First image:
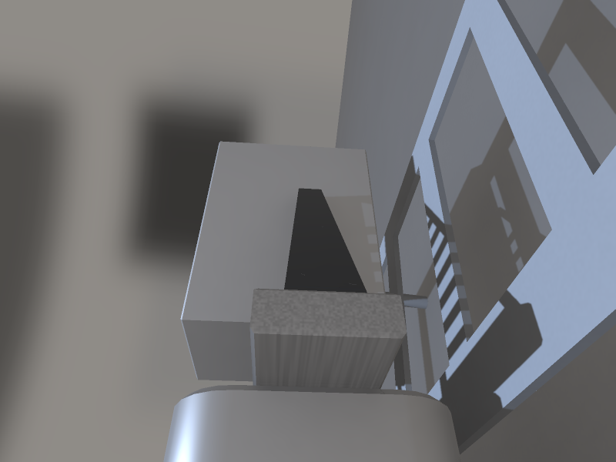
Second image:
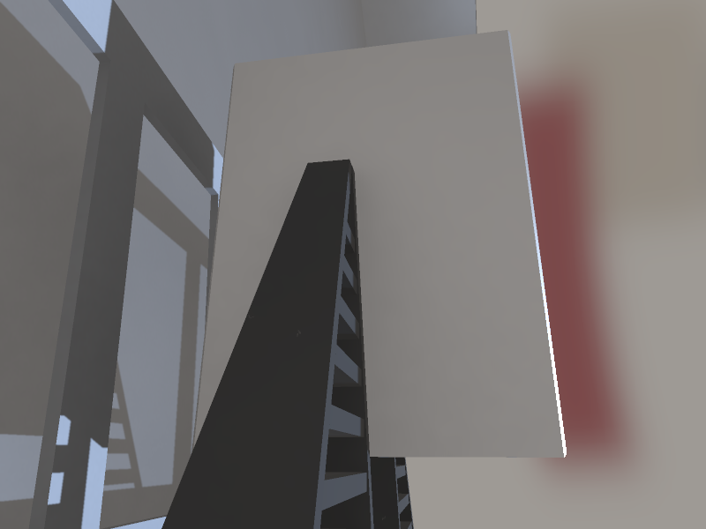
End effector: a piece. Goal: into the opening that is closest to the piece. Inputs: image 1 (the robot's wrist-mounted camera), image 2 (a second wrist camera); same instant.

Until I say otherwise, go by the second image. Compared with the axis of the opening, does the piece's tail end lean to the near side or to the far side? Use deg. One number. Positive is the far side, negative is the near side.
-3

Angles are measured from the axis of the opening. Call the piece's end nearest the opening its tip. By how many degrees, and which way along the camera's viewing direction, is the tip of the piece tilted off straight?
3° away from the camera

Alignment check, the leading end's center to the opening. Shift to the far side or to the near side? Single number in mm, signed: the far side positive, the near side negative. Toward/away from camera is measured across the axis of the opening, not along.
-2.1

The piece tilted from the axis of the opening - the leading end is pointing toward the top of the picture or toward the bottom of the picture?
Up
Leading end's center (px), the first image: (366, 258)
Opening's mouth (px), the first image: (413, 283)
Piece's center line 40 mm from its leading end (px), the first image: (211, 251)
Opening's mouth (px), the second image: (176, 312)
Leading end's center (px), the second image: (250, 266)
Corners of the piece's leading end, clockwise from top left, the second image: (232, 63), (285, 160), (267, 456), (189, 456)
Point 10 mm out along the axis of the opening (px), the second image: (238, 306)
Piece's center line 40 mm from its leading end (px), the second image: (514, 251)
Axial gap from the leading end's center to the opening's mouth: 11.8 mm
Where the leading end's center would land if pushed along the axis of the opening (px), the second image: (178, 274)
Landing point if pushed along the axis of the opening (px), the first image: (411, 263)
